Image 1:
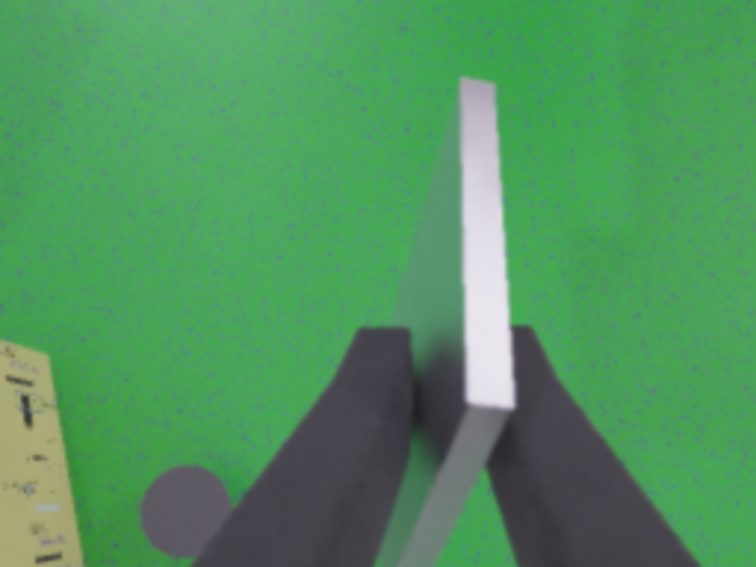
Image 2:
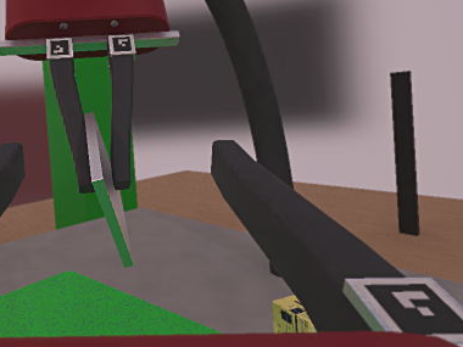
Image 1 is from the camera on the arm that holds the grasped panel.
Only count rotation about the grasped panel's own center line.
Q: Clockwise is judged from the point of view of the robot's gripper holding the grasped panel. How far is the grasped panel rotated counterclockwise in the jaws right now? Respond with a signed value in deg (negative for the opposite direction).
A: -13
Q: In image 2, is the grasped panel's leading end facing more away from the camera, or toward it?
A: toward
